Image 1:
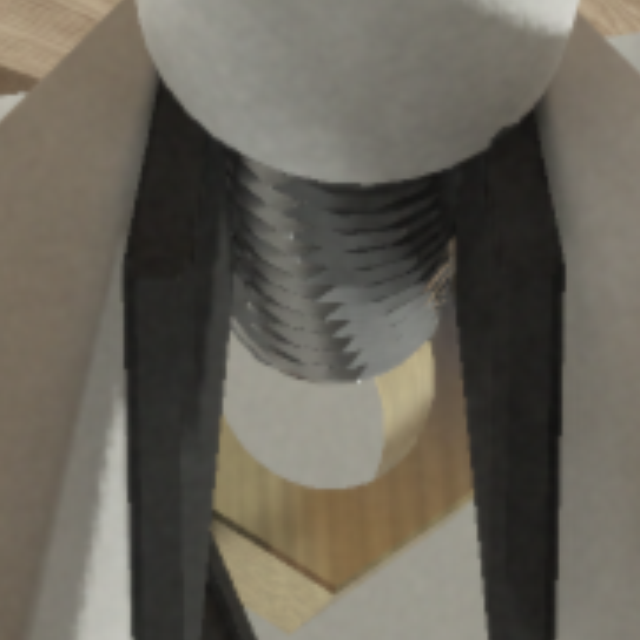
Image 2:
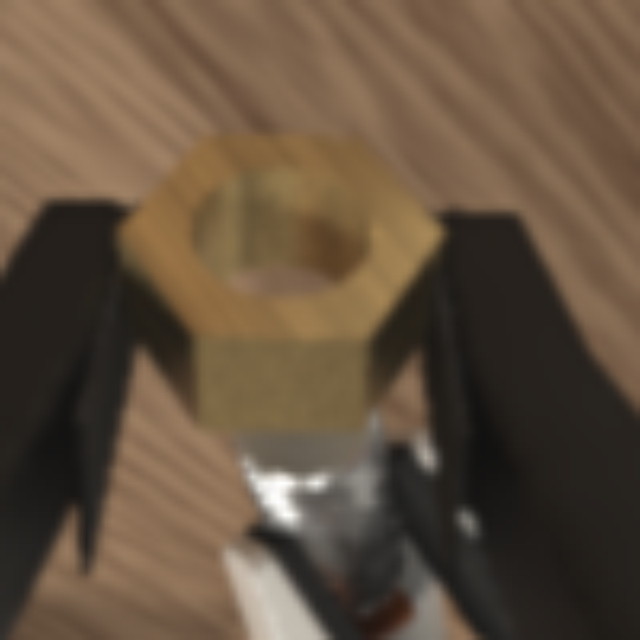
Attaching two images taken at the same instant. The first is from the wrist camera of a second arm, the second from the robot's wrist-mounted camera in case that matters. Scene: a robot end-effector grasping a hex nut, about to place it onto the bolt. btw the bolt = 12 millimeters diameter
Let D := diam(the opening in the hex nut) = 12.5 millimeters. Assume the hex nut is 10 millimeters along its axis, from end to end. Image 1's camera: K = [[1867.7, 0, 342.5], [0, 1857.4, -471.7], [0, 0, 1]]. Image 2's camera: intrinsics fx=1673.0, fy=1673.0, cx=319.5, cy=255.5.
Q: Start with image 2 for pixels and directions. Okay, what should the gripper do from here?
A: Tilt the hex nut's rear end 11 deg left and 7 deg closer to the camera, pivoting on its leading end. Then slide it straight on.
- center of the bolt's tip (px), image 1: (333, 266)
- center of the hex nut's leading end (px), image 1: (324, 365)
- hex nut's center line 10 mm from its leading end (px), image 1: (282, 417)
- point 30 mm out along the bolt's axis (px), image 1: (317, 465)
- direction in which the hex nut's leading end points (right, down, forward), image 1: [0.25, -0.64, -0.73]
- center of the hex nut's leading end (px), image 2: (279, 329)
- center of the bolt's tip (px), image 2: (304, 419)
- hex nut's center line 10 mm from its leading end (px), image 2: (281, 232)
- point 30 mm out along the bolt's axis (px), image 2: (242, 195)
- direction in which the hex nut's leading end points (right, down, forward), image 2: [-0.03, 0.69, 0.72]
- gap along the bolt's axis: 13.4 mm
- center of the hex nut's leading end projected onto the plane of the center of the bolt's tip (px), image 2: (304, 418)
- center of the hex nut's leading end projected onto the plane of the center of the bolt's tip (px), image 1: (332, 265)
